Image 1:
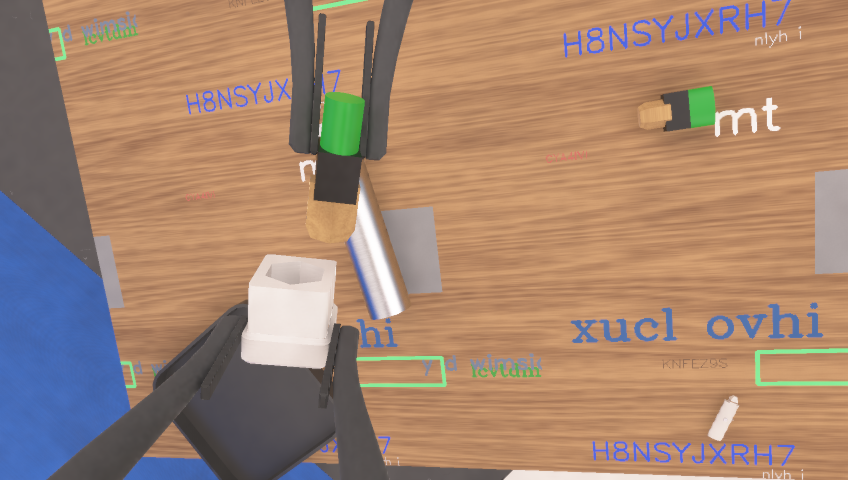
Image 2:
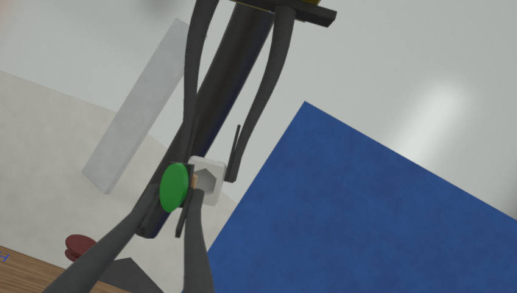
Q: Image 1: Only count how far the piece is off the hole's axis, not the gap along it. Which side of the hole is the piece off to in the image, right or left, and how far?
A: Right, 9 mm
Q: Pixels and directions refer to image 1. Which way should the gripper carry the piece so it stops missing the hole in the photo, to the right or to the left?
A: It should carry it to the left.
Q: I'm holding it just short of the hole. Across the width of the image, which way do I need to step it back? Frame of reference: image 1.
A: To the left.
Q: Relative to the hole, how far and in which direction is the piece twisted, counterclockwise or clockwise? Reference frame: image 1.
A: It's twisted 6.9° counterclockwise.
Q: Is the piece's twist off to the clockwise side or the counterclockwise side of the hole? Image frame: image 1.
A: counterclockwise
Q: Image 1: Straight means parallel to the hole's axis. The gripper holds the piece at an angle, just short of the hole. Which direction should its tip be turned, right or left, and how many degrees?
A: Right, 2.1 degrees
